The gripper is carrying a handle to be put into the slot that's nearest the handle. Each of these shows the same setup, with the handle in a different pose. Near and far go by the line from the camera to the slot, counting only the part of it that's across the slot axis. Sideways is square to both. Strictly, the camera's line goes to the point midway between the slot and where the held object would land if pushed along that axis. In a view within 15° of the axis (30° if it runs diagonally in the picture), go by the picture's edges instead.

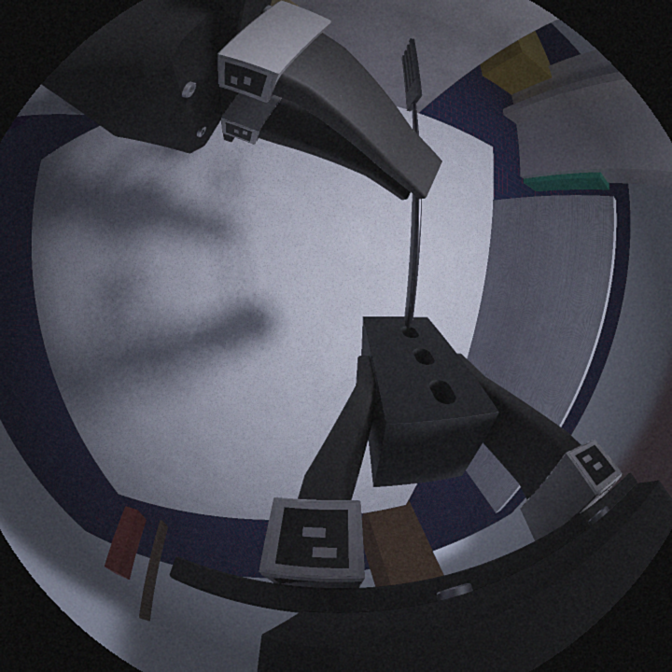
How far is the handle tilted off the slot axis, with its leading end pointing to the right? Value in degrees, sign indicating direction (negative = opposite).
0
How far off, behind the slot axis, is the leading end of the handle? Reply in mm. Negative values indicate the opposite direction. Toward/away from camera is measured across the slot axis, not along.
0
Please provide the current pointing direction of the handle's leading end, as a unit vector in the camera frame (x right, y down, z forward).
[0.01, 0.89, 0.45]
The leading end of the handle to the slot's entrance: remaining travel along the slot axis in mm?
3 mm

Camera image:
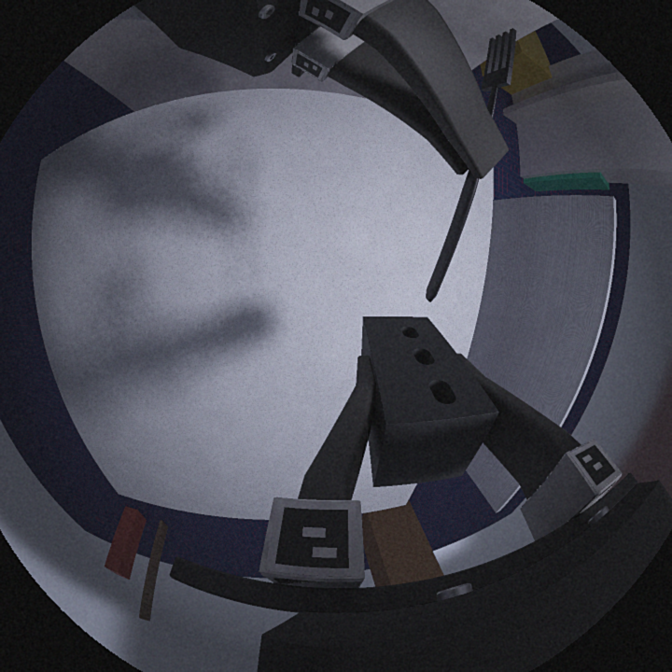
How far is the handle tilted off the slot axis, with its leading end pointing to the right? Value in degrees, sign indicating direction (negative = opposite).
-15
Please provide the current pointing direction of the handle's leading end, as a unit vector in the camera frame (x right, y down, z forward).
[-0.20, 0.78, 0.59]
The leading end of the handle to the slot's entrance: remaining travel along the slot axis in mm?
17 mm

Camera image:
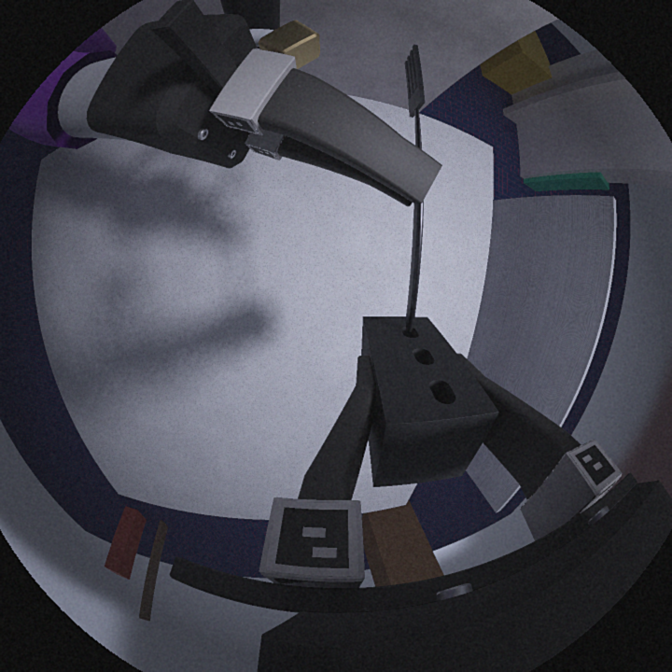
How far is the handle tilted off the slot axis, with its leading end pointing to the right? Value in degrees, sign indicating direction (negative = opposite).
0
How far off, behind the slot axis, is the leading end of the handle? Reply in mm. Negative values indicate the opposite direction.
2
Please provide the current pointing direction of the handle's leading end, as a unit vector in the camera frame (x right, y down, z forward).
[0.01, 0.89, 0.45]
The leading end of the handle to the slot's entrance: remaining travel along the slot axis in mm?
0 mm

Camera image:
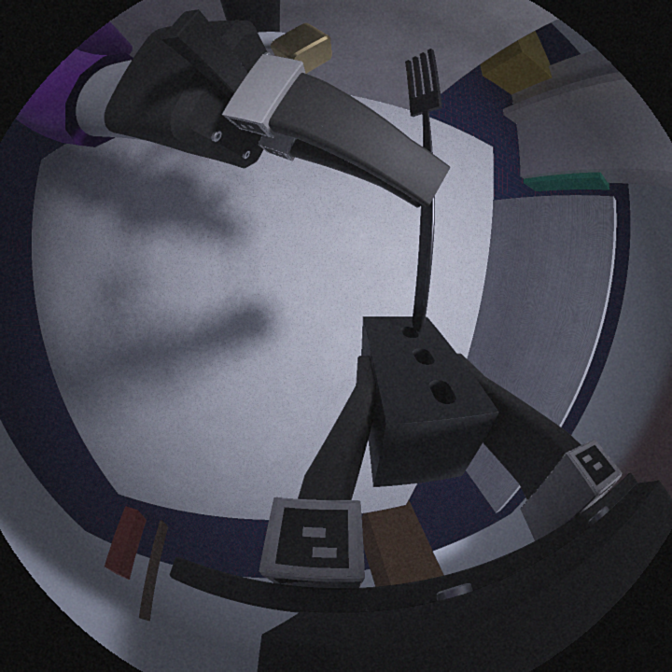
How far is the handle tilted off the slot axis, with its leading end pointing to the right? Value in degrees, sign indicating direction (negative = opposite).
0
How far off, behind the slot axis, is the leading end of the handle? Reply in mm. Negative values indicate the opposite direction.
3
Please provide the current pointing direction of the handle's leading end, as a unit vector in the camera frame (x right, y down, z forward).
[0.01, 0.89, 0.45]
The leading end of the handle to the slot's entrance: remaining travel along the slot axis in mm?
0 mm

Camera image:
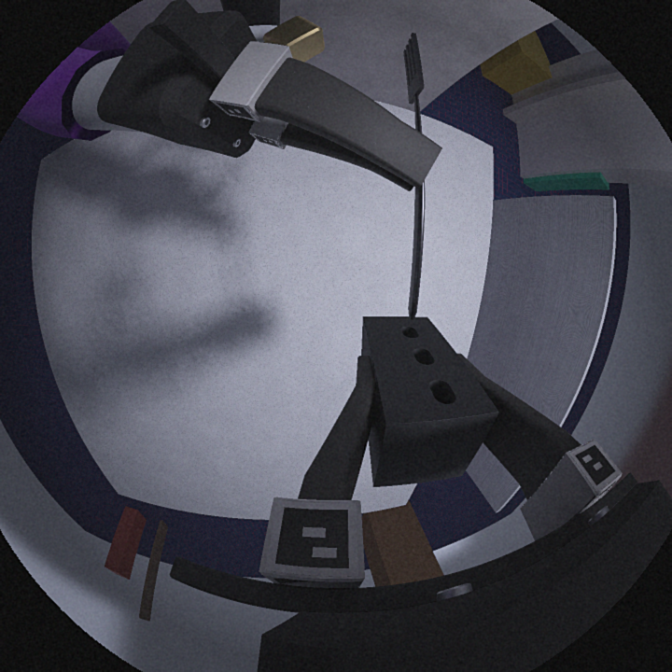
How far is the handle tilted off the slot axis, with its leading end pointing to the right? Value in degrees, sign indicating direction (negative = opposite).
0
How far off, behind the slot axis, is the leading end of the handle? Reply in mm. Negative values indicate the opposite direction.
0
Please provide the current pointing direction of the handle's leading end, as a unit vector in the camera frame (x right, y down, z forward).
[0.01, 0.89, 0.45]
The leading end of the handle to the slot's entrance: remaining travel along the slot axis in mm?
8 mm

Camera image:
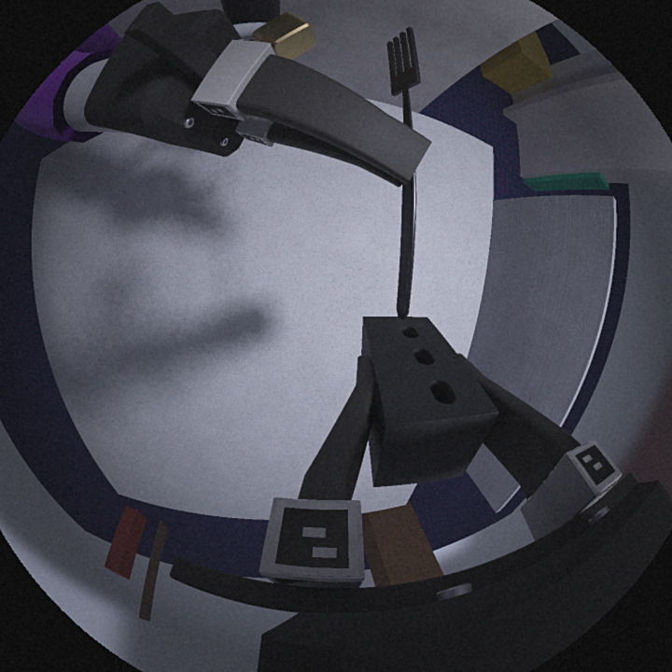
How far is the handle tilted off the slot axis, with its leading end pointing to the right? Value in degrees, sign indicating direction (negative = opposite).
0
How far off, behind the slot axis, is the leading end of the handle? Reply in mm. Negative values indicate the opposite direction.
-4
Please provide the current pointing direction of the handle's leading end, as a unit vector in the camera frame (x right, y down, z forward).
[0.01, 0.89, 0.46]
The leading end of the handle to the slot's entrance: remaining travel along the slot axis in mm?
8 mm

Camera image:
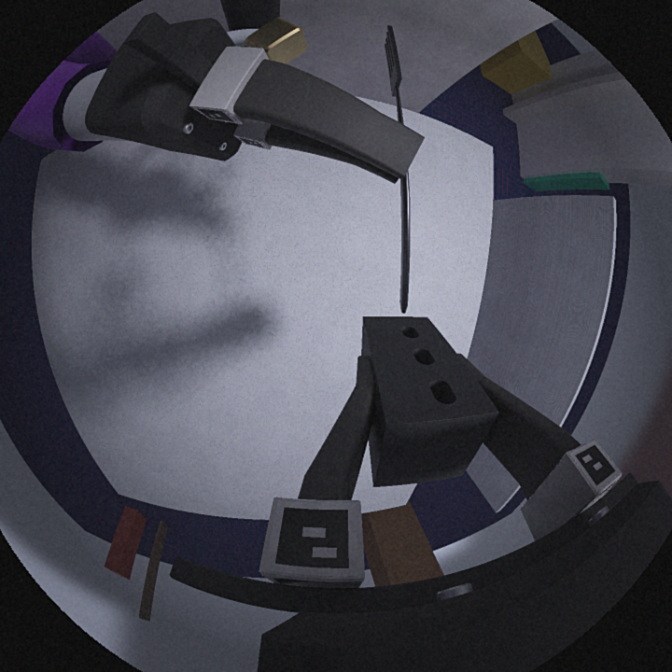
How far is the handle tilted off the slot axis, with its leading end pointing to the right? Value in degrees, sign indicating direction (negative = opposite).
2
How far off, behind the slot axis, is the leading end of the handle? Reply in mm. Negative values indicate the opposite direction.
-1
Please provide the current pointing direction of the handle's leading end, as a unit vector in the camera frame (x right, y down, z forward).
[0.05, 0.89, 0.45]
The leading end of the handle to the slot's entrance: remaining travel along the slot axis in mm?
11 mm

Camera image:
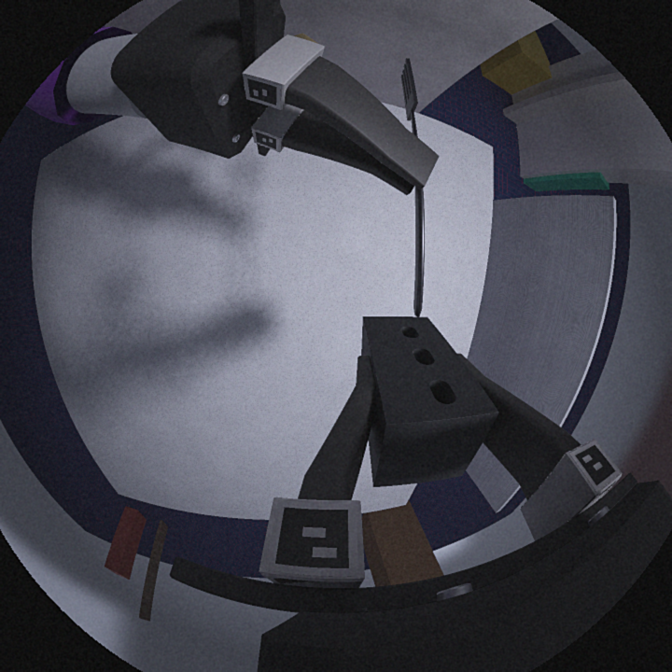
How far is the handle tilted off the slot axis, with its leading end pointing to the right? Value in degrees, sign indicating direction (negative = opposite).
3
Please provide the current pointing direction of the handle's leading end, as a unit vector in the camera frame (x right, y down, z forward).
[0.01, 0.96, 0.29]
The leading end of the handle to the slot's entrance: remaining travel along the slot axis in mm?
9 mm
